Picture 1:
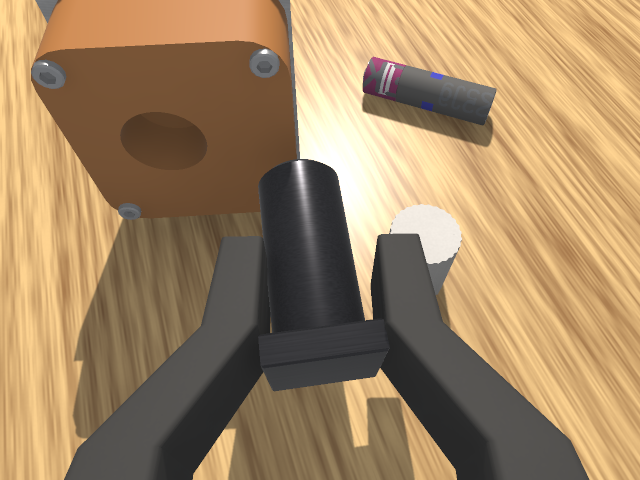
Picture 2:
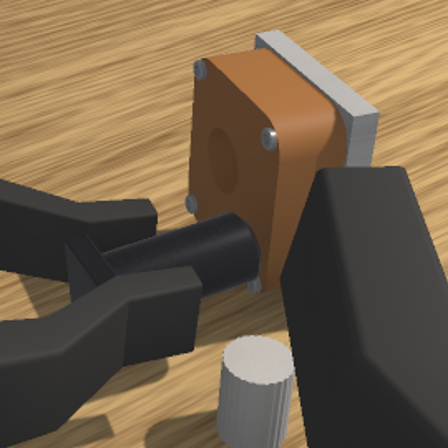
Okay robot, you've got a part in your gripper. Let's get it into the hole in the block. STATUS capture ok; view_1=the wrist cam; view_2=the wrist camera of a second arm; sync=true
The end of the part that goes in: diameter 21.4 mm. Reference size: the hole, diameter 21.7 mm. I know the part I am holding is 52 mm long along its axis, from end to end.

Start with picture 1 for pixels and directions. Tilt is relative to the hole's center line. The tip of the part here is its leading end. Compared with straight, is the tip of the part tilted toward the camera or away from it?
The tip is tilted 4° toward the camera.
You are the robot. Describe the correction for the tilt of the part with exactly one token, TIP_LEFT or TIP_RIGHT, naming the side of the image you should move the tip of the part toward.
TIP_RIGHT
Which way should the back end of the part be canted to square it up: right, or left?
It should be canted left.
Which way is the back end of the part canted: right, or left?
It's canted right.
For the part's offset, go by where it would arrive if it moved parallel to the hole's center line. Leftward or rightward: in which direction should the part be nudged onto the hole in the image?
Leftward
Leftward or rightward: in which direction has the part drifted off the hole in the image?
Rightward
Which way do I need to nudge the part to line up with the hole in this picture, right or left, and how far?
Left, 34.9 mm
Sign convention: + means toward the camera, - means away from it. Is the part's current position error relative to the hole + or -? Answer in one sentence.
The error is -.
